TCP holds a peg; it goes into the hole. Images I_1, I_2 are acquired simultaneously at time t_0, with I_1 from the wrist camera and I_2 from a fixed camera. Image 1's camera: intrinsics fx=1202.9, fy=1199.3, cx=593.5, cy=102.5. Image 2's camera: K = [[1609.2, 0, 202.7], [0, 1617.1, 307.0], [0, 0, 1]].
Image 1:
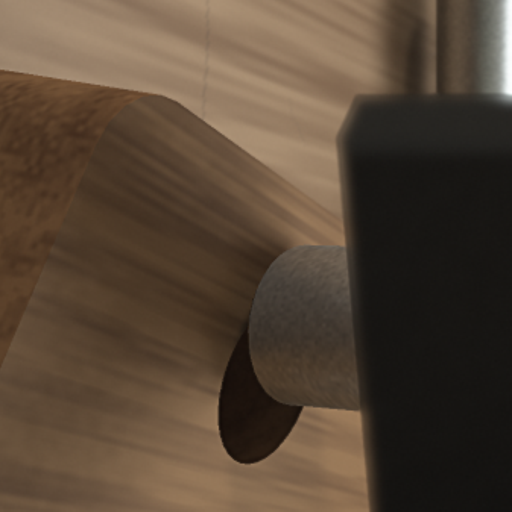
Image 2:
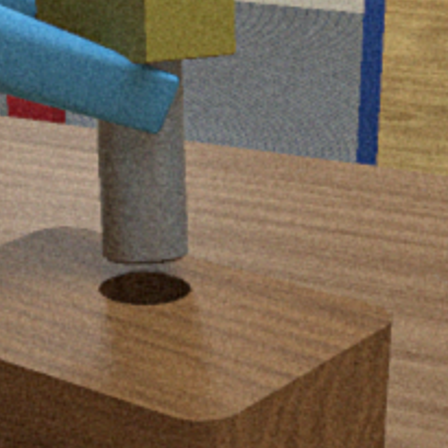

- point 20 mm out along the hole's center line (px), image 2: (144, 204)
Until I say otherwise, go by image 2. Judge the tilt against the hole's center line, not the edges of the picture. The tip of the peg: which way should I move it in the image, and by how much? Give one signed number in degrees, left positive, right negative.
2°
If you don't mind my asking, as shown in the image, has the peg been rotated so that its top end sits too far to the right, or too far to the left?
Its top end sits 2° too far to the left.
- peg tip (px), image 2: (145, 257)
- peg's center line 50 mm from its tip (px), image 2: (137, 38)
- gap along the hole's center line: 4.1 mm
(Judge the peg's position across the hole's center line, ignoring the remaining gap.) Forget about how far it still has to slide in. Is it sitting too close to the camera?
No
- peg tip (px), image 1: (295, 323)
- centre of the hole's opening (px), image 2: (144, 288)
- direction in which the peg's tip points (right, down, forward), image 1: [-0.91, 0.03, 0.41]
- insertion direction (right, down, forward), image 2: [-0.01, 0.93, 0.37]
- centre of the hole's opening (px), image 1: (269, 381)
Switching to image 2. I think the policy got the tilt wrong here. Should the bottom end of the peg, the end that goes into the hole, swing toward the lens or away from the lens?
away
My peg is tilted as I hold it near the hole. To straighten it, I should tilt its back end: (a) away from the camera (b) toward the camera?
b
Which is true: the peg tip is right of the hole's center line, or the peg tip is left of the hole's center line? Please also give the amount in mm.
right, 0.2 mm
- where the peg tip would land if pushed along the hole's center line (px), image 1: (267, 317)
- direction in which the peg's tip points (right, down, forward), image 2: [0.03, 0.98, 0.20]
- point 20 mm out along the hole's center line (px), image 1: (404, 415)
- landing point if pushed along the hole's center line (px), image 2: (145, 274)
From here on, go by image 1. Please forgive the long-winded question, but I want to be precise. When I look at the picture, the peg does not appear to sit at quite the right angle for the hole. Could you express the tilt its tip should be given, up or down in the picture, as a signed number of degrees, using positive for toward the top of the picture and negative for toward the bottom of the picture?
+7°
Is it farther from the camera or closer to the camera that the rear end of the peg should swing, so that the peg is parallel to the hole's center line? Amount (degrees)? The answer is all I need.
farther, 7 deg
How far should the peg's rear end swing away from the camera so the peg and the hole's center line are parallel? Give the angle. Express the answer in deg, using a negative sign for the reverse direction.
+7
